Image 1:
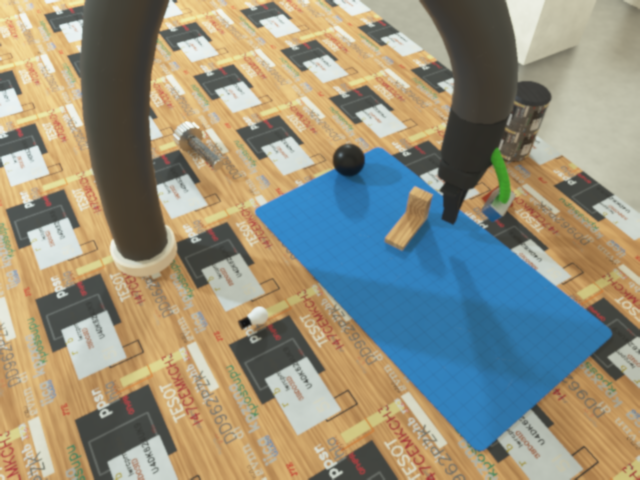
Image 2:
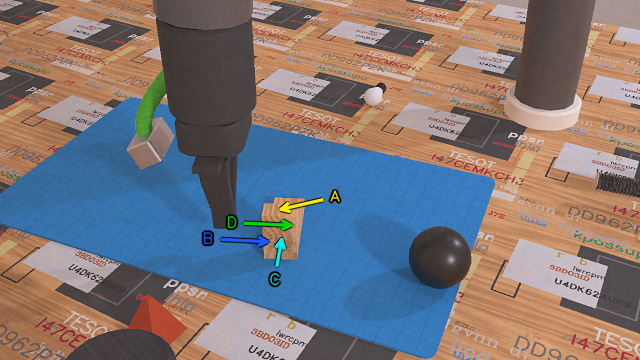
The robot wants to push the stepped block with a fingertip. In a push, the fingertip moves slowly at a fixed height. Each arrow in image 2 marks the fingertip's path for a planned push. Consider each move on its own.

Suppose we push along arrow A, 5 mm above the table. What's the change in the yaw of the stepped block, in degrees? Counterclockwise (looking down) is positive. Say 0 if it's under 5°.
34

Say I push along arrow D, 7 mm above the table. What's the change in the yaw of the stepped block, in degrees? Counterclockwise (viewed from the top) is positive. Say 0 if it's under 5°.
-45
